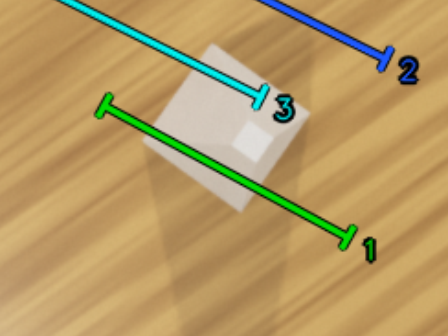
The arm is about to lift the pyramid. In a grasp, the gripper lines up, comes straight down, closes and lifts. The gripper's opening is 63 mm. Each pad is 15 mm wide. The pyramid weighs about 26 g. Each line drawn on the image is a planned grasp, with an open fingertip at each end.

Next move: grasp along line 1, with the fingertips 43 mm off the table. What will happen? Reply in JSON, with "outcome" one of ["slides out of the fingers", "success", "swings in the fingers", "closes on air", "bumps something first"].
{"outcome": "success"}
